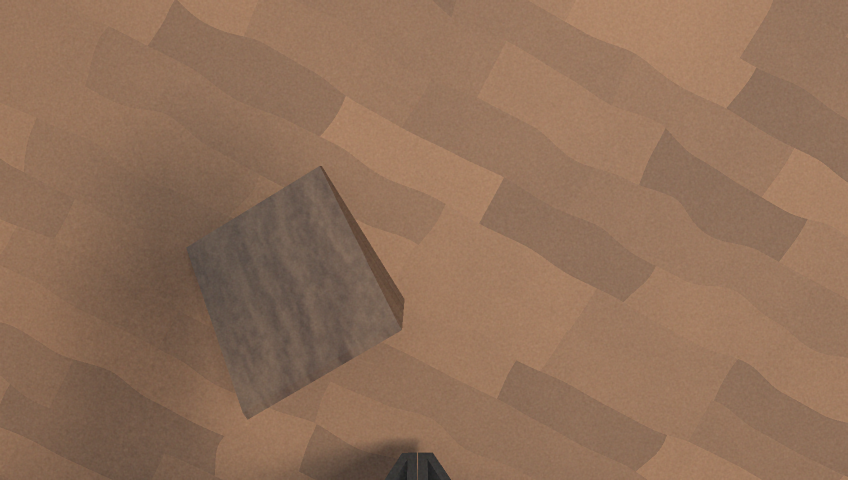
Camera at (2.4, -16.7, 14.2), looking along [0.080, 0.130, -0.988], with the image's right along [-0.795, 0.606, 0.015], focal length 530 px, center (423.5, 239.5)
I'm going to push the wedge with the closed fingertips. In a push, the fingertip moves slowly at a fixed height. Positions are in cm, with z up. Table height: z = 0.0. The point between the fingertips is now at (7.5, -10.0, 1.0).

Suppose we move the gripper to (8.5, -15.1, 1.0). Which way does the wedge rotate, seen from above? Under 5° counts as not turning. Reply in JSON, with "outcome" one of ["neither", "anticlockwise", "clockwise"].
{"outcome": "clockwise"}
